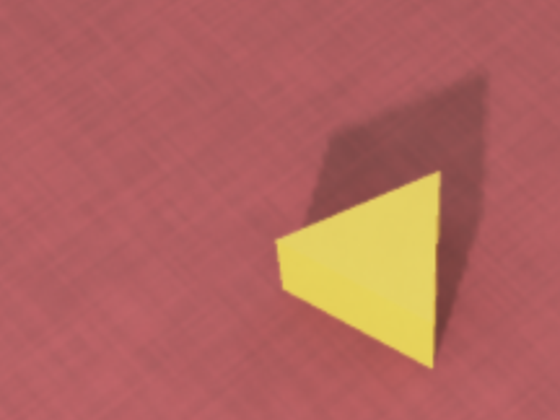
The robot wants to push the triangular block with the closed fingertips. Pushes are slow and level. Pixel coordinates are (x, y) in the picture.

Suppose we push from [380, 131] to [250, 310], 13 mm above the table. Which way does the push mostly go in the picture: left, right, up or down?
down

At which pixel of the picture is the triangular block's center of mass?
[384, 268]

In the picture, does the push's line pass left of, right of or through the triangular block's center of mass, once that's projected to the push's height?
Left of it

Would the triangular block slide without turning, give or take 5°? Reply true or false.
false
